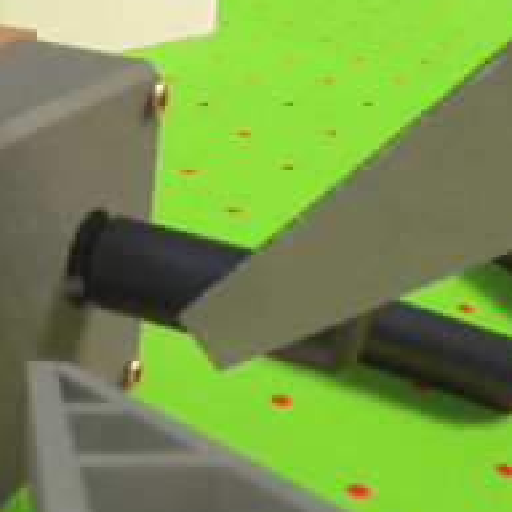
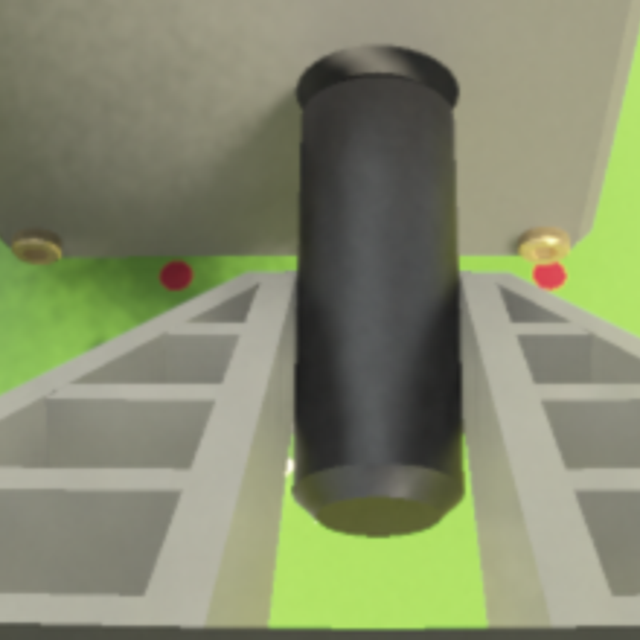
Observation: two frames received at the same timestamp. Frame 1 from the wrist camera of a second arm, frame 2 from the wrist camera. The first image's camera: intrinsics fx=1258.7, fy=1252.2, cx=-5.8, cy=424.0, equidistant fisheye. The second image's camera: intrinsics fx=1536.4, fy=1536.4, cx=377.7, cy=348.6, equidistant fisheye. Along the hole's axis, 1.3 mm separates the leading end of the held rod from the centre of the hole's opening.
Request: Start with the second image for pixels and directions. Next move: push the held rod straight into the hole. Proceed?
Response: Yes. It's lined up and straight, so push it straight in.

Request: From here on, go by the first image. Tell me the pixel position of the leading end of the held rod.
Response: [97, 258]

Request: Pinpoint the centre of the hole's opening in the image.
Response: [89, 258]

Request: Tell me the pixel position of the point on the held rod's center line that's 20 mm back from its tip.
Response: [228, 293]

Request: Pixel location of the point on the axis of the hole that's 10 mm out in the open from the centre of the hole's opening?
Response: [153, 275]

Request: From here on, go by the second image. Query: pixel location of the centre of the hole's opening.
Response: [377, 93]

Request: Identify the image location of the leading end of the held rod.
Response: [377, 104]

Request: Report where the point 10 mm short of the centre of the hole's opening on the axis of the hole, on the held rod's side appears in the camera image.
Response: [377, 187]

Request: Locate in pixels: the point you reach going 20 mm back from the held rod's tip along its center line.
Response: [378, 301]

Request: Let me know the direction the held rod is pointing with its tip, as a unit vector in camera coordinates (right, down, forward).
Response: [0.00, -0.90, 0.43]

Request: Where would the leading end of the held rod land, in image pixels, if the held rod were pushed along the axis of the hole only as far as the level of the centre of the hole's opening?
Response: [377, 92]

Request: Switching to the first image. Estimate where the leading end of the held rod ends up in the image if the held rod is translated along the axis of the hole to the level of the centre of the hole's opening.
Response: [89, 256]
